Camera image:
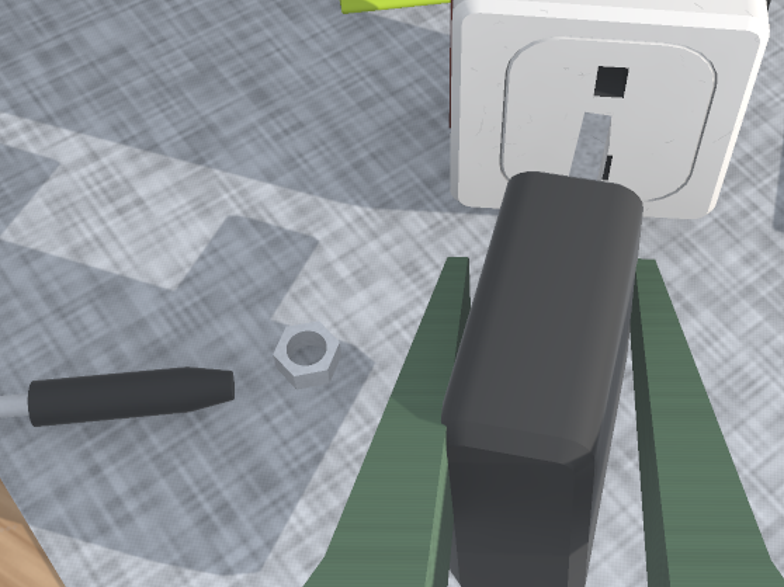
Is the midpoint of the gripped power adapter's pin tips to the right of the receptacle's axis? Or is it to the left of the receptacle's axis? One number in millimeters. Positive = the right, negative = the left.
-1.5

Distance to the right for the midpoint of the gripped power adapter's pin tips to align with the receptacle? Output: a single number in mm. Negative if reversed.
1.5

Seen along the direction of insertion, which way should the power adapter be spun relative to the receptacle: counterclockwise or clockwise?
It should be spun clockwise.

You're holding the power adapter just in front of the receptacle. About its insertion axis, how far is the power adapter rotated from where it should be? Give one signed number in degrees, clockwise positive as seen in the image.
-4°

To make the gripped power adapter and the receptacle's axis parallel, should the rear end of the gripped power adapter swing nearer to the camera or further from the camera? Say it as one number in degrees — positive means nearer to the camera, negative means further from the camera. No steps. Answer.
-6

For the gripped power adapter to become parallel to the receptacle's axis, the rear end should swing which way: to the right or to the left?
Right

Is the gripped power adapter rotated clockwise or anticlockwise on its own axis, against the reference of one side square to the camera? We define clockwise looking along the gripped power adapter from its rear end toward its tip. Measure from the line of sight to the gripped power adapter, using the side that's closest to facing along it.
Anticlockwise

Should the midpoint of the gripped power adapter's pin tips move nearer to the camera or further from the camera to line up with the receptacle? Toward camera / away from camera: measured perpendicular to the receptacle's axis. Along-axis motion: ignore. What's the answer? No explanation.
Further

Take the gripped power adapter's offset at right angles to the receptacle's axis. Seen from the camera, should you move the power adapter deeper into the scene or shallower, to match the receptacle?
Deeper

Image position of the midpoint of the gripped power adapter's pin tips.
[594, 176]

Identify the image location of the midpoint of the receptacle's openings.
[603, 126]

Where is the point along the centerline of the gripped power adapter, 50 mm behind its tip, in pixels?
[530, 456]

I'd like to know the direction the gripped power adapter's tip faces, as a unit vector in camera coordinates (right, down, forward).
[0.18, -0.74, 0.65]

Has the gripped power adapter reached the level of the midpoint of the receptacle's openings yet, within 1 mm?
No

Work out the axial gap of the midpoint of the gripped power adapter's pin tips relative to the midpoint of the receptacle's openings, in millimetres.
13.2 mm

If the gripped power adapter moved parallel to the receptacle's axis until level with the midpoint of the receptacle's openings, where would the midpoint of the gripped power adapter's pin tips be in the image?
[594, 111]

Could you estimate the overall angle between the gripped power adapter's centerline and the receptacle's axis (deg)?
12°
